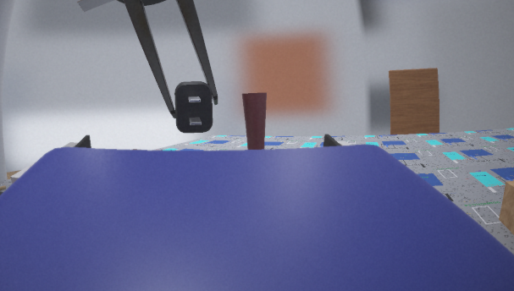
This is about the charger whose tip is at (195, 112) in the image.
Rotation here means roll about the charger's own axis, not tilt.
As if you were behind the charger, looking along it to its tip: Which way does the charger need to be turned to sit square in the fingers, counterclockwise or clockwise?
Clockwise
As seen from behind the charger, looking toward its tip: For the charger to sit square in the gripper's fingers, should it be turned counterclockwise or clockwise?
Clockwise
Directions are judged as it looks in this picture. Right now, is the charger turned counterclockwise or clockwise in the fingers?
Clockwise
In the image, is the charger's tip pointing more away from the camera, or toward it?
Toward
